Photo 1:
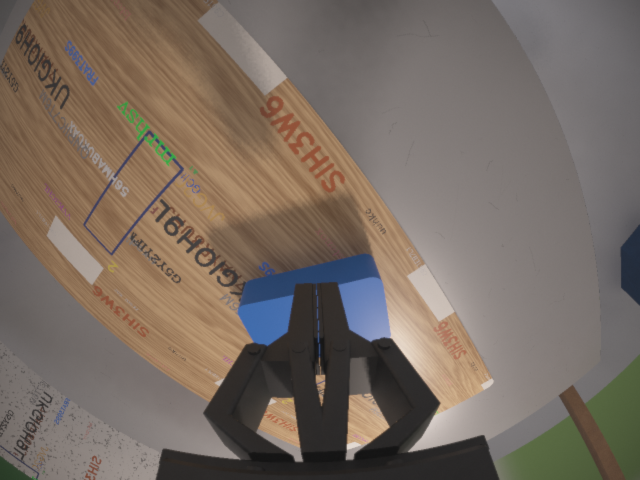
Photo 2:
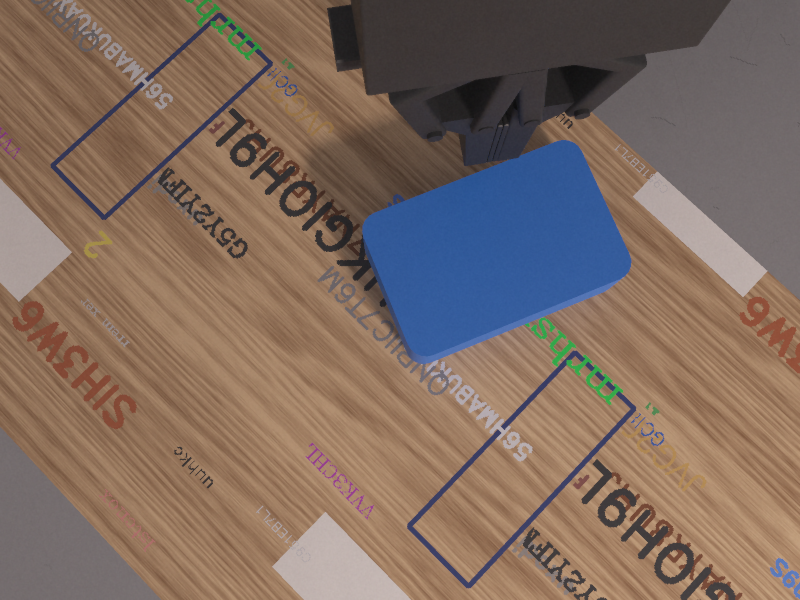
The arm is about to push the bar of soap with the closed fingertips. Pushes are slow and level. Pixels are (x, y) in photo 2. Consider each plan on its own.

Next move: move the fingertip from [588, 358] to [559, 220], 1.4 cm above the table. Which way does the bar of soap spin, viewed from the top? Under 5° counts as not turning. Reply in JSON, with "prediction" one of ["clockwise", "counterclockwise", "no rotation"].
{"prediction": "counterclockwise"}

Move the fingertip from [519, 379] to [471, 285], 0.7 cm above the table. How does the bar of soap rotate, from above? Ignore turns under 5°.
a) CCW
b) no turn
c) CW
c

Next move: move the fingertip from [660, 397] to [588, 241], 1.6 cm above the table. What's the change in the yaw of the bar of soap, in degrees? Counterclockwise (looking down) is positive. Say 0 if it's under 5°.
27

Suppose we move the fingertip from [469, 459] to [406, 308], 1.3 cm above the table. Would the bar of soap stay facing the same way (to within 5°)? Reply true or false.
false

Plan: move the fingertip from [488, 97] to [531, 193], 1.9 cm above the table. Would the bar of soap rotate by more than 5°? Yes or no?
Yes

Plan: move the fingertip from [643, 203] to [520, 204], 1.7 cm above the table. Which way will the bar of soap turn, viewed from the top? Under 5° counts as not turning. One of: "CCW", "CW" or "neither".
CCW

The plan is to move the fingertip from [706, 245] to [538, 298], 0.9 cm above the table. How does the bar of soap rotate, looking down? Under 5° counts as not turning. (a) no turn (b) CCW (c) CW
c

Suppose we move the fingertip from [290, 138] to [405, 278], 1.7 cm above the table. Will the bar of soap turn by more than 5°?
Yes.

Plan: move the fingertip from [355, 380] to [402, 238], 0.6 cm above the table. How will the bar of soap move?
It slides, and turns clockwise by about 30° (seen from above).
